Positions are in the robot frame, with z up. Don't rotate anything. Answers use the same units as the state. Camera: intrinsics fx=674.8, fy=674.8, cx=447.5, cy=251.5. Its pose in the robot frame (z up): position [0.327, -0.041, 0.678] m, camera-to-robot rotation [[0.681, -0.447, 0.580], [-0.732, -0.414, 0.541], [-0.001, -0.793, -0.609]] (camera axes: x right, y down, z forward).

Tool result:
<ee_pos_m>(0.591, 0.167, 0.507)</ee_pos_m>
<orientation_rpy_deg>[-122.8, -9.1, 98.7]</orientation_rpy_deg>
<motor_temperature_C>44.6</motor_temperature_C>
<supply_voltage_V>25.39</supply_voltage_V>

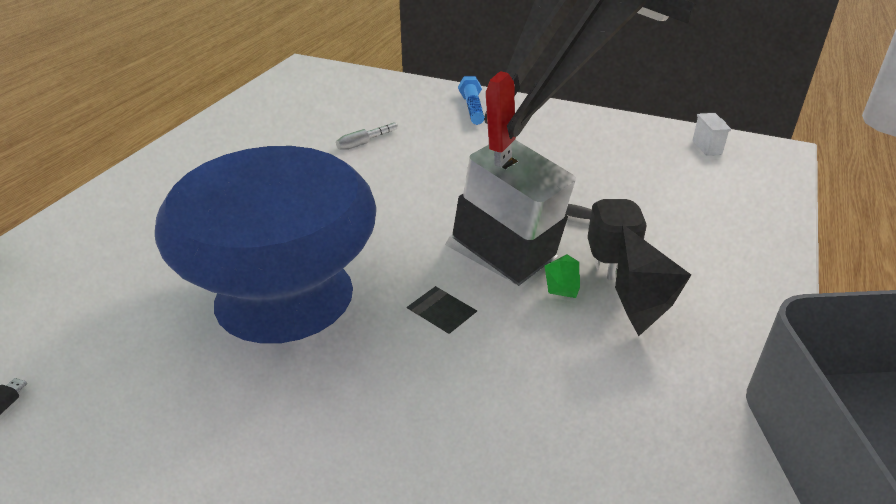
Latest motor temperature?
44.6 C
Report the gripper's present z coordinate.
0.507 m
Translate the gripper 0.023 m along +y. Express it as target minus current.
(0.000, 0.023, 0.000)
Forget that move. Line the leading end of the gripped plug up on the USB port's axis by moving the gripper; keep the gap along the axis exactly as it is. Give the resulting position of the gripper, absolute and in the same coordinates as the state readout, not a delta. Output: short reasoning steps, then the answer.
Now at (0.591, 0.167, 0.507)
Move by (0.007, 0.000, 0.000)
x: 0.591 + 0.007 = 0.598
y: 0.167 + 0.000 = 0.167
z: 0.507 + 0.000 = 0.507
=> (0.598, 0.167, 0.507)
